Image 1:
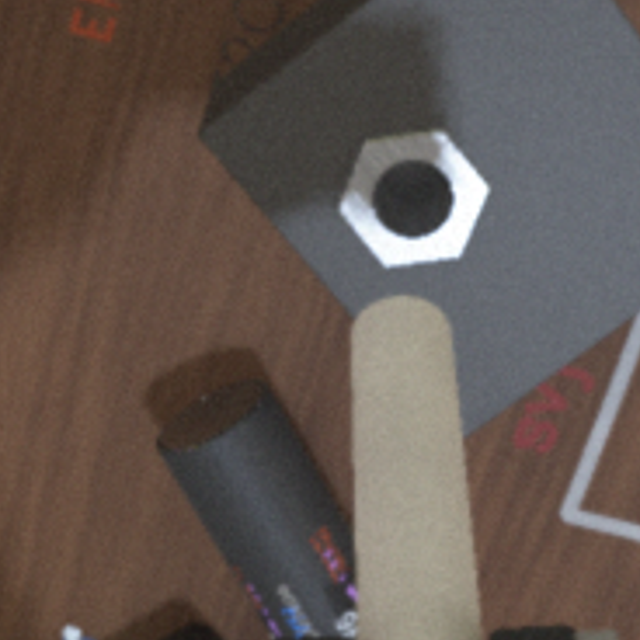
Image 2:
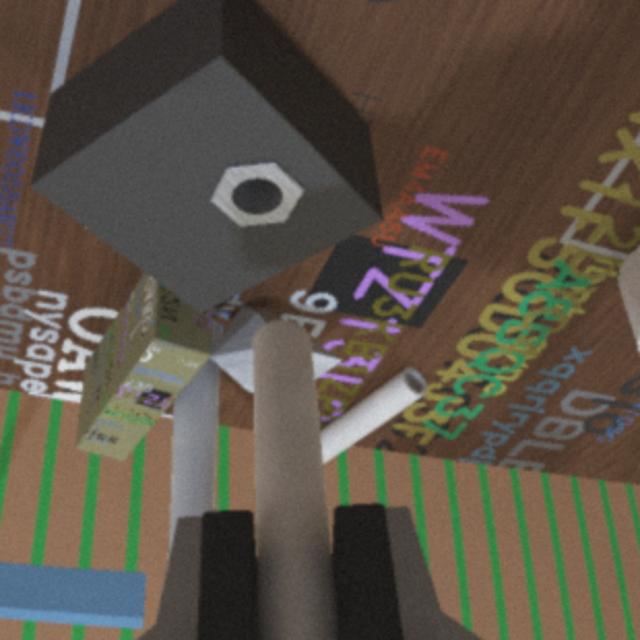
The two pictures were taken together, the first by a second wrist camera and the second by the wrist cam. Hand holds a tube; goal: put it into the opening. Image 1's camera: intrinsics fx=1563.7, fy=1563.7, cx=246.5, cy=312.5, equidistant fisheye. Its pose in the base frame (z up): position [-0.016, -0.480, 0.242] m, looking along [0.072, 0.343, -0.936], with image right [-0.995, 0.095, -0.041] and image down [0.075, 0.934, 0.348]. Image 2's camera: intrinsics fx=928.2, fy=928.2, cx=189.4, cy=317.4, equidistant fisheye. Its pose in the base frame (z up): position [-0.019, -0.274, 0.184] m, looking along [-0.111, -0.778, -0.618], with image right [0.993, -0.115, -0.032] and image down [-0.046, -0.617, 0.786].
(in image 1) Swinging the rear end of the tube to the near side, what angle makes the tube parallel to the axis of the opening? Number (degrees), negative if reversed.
15.4

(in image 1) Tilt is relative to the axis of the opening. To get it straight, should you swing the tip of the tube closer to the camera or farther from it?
farther

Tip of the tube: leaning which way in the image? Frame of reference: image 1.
Right

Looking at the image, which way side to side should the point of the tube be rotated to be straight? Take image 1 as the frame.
Left

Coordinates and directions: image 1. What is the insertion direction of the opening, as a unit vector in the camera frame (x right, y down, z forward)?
[0.04, -0.35, 0.94]

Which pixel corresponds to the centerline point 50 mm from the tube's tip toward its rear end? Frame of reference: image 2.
(293, 547)

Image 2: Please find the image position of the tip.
(281, 343)

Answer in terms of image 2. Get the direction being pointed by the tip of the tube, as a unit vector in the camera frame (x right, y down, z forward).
[0.04, -0.59, 0.81]

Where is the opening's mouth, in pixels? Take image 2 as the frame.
(257, 196)

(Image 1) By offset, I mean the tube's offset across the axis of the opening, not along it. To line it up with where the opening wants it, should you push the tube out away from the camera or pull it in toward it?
Pull in

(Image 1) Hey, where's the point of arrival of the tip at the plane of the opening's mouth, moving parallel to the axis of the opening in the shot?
(384, 223)

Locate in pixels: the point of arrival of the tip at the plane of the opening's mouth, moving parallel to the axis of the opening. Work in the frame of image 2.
(275, 186)

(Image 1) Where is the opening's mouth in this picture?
(413, 200)

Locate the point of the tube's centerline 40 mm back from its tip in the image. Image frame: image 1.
(417, 597)

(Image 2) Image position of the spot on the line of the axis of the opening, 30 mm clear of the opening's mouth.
(259, 300)

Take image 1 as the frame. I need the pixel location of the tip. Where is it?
(400, 336)

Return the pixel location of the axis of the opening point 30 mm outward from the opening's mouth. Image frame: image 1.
(428, 270)

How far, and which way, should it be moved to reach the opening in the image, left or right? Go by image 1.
4 mm right

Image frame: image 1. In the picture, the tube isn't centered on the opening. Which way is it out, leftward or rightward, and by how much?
Leftward, 4 mm

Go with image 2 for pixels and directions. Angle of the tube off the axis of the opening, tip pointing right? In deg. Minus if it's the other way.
-0.9
